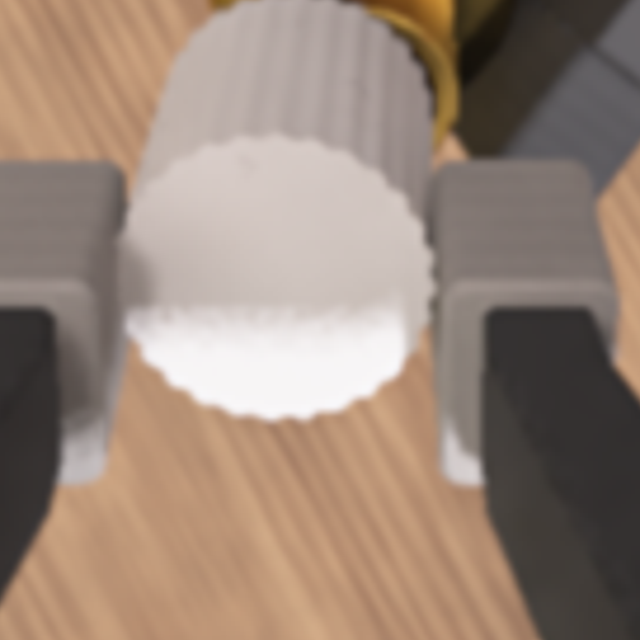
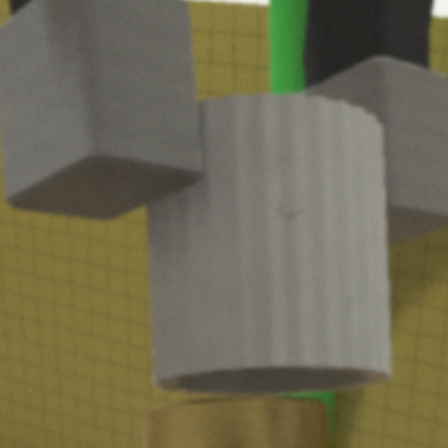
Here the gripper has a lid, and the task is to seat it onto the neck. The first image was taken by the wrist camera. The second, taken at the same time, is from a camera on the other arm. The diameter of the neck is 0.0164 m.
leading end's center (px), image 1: (296,115)
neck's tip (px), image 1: (355,101)
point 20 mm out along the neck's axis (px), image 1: (348,247)
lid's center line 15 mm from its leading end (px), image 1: (282,220)
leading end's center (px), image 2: (273,382)
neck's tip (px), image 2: (234,407)
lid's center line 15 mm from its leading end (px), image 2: (266,216)
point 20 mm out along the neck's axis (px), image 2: (221,179)
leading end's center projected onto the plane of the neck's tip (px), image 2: (274,408)
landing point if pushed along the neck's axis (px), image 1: (298,100)
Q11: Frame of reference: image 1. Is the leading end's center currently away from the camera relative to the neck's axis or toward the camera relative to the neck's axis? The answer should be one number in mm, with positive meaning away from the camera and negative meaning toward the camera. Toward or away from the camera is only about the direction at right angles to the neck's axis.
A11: 0.4
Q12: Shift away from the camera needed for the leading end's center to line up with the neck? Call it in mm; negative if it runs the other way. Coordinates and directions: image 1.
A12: -0.4
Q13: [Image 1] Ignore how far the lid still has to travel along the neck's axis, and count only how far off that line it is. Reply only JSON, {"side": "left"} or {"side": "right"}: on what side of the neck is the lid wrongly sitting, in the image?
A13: {"side": "left"}
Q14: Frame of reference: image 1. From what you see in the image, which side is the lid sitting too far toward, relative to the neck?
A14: The left
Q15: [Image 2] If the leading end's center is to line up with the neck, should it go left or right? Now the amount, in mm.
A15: 3.5 mm left
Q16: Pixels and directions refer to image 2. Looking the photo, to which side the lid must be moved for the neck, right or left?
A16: Left
